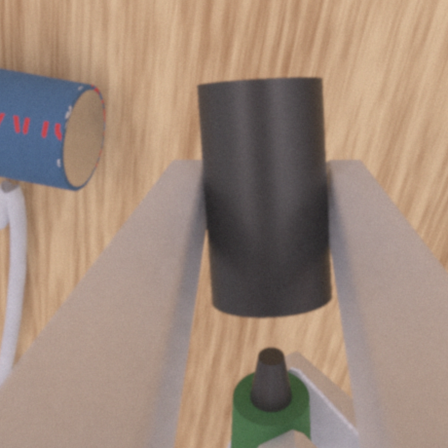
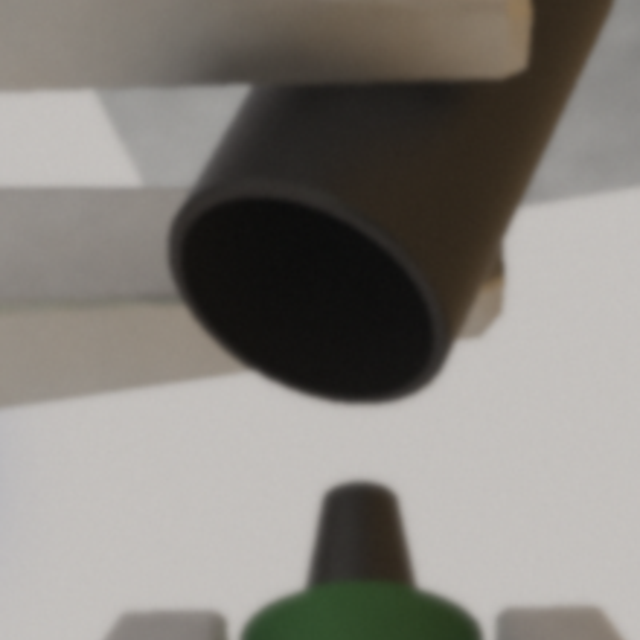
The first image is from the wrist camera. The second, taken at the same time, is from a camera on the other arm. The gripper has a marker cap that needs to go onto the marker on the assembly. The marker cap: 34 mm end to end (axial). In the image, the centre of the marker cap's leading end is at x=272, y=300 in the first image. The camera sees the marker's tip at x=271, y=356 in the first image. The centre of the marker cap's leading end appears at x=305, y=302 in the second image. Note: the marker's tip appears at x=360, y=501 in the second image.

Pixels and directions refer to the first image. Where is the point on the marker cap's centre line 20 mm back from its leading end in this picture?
x=265, y=175
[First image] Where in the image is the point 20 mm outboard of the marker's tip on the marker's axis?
x=271, y=261
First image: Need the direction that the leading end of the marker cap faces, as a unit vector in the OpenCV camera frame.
[0.06, 0.99, 0.13]
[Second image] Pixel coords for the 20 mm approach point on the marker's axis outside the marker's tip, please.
x=357, y=237
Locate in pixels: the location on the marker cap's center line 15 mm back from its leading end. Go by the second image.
x=390, y=141
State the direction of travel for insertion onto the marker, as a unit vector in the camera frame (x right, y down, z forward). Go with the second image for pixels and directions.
[0.01, 0.89, -0.45]
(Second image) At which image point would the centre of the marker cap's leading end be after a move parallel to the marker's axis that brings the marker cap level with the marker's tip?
x=304, y=501
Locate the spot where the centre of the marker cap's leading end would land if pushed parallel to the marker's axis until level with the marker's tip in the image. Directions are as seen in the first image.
x=271, y=369
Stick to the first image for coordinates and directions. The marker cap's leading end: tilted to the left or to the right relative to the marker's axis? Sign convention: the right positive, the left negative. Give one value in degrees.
3
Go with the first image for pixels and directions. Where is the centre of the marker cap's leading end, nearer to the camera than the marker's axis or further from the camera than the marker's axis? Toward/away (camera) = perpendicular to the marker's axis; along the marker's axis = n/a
Nearer
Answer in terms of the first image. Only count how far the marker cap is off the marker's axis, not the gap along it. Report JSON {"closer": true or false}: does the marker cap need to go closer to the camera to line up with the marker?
{"closer": false}
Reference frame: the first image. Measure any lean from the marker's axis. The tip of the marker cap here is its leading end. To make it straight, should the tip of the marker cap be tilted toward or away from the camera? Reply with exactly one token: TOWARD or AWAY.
AWAY
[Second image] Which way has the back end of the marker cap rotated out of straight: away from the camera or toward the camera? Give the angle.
Away from the camera, 3°
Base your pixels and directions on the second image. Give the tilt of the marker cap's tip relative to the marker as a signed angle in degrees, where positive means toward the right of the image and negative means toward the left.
-22°
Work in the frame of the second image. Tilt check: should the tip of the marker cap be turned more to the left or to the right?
right
